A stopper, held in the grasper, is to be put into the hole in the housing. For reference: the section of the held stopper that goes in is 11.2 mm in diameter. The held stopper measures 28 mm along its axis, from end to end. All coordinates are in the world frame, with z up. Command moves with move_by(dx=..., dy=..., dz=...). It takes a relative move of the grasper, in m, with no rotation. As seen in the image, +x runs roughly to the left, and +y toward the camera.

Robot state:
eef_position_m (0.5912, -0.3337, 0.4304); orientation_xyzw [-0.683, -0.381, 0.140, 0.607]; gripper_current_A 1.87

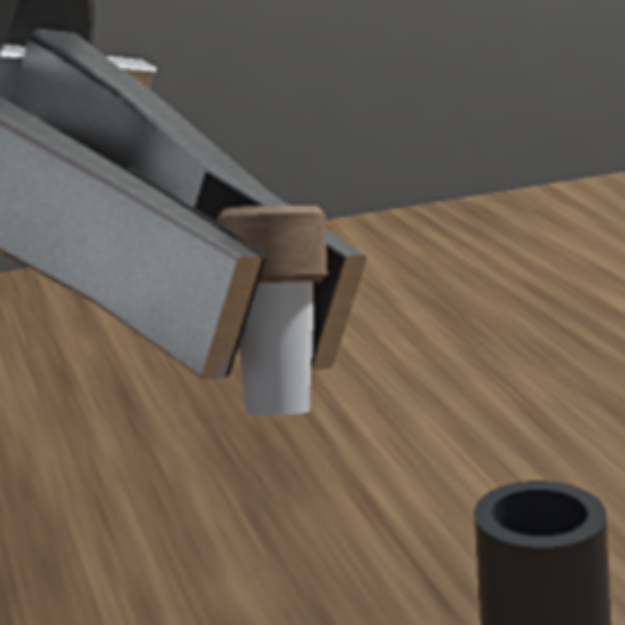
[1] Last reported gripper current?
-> 1.87 A
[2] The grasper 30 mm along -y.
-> move_by(dx=0.0000, dy=-0.0300, dz=0.0000)
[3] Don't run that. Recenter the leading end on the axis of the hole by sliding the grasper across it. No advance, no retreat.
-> move_by(dx=-0.0331, dy=0.0268, dz=0.0000)
